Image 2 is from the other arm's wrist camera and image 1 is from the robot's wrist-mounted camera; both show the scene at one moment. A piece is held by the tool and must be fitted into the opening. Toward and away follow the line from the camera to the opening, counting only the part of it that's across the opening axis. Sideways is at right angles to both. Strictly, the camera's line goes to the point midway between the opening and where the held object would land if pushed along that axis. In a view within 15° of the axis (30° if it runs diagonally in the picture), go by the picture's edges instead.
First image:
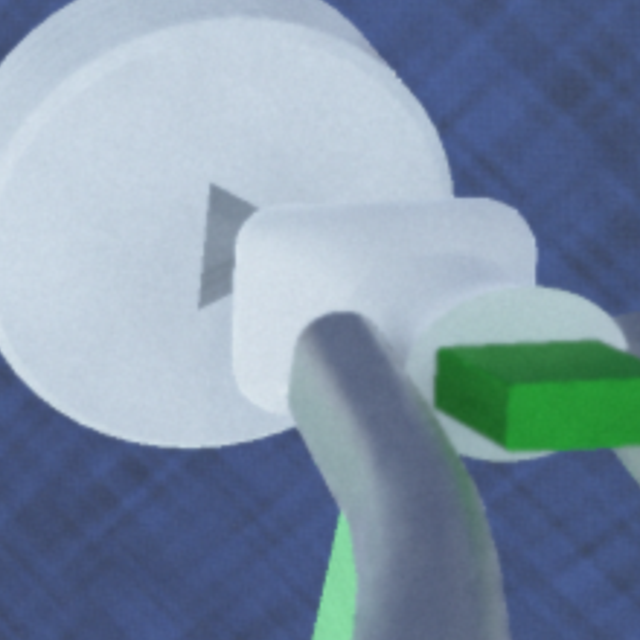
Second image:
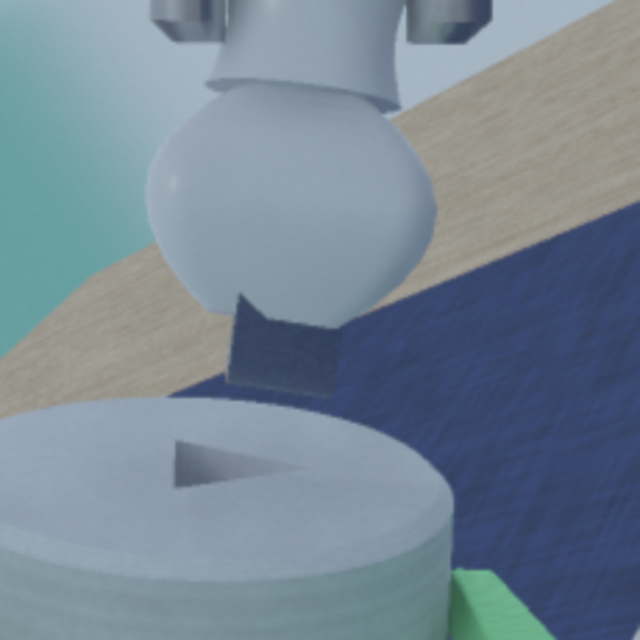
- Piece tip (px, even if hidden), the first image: [303, 265]
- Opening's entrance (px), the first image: [245, 246]
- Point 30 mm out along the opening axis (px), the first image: [335, 408]
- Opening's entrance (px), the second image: [218, 464]
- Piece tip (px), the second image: [260, 387]
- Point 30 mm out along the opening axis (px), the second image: [226, 124]
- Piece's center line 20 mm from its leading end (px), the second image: [292, 163]
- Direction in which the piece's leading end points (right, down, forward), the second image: [-0.15, 0.99, -0.07]
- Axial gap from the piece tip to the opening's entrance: 6.8 mm
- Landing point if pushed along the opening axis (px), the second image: [258, 461]
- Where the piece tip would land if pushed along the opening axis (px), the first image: [284, 233]
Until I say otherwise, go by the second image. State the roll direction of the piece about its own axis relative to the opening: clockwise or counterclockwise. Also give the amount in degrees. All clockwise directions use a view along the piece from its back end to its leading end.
1 degree clockwise
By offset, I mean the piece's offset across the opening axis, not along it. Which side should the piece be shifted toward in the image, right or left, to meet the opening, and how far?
Left, 3.5 mm
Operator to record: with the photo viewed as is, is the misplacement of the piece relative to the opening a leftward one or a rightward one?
Rightward
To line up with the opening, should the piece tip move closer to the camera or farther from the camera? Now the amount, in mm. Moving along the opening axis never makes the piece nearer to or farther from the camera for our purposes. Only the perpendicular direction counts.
1.4 mm closer
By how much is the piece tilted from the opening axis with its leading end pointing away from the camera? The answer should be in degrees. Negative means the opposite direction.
-15
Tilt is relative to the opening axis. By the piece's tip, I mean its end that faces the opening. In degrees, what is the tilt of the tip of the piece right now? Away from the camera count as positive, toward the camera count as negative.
-15°
